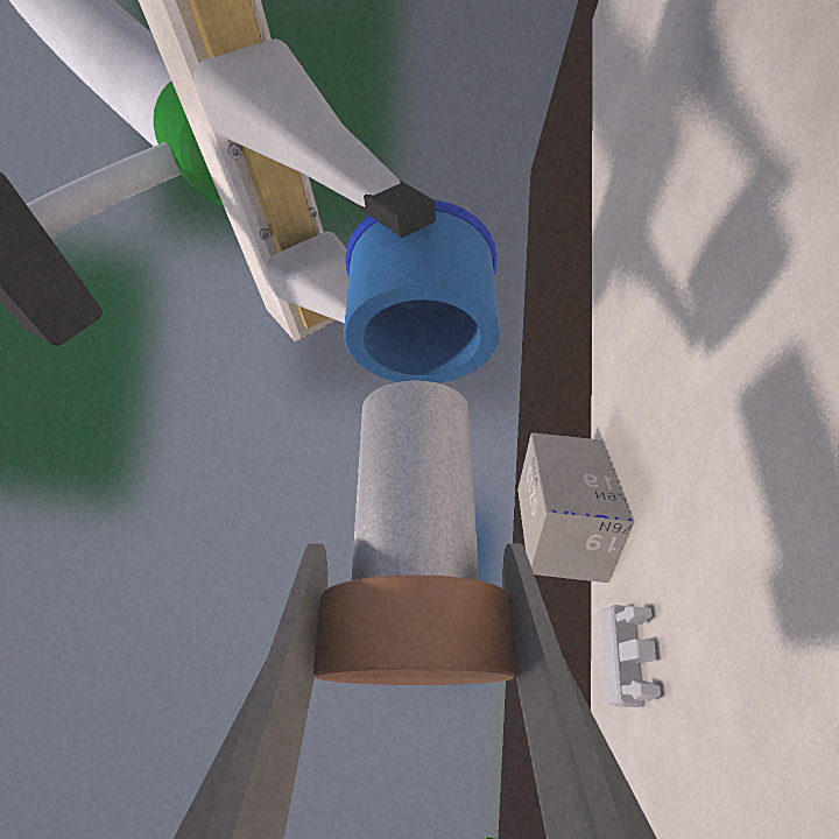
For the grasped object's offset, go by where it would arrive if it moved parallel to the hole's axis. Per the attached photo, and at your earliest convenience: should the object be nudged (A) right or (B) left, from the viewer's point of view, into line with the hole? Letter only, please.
A
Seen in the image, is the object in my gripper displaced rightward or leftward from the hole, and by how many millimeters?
Leftward, 1.7 mm
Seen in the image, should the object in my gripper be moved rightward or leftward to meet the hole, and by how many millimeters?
Rightward, 1.7 mm
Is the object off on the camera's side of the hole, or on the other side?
the camera's side
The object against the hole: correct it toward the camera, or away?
away
